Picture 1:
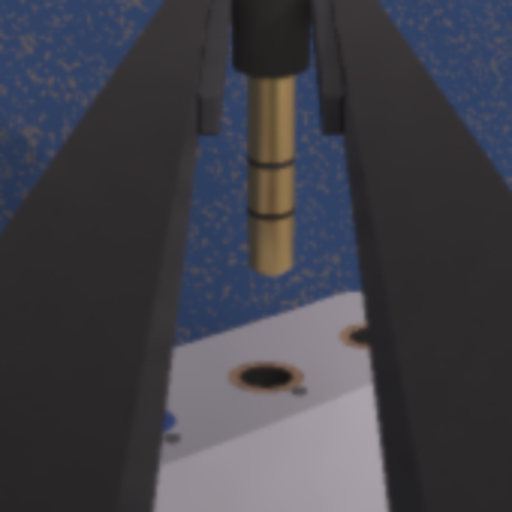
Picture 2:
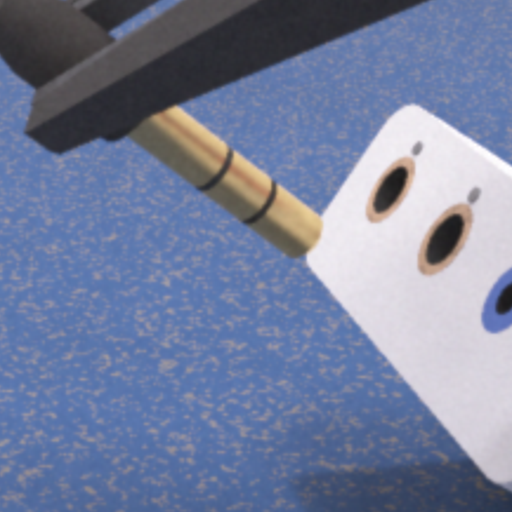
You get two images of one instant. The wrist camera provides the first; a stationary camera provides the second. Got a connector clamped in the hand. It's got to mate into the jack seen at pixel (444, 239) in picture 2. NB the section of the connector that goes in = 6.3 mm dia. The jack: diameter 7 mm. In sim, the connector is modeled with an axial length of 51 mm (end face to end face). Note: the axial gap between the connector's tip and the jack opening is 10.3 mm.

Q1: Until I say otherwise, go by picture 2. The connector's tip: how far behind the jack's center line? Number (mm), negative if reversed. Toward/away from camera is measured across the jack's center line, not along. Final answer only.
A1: 10.5
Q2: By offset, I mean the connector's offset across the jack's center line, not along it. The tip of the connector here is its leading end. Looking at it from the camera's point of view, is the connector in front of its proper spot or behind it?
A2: behind
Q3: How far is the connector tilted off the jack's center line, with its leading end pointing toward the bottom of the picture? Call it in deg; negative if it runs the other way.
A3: 6
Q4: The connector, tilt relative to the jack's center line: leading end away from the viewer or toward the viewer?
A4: away
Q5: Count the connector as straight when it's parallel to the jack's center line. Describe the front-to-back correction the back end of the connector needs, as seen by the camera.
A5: Leaning away from the camera
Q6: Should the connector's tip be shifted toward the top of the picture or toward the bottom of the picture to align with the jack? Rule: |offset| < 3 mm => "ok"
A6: up
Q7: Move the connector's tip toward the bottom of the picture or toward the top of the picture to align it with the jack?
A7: up
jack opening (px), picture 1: (266, 377)
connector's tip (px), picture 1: (271, 268)
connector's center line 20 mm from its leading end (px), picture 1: (271, 136)
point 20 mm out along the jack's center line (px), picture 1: (267, 233)
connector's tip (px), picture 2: (309, 240)
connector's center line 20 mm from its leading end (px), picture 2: (193, 152)
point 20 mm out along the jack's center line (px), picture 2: (314, 158)
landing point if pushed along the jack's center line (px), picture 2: (373, 279)
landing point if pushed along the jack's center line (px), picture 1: (270, 336)
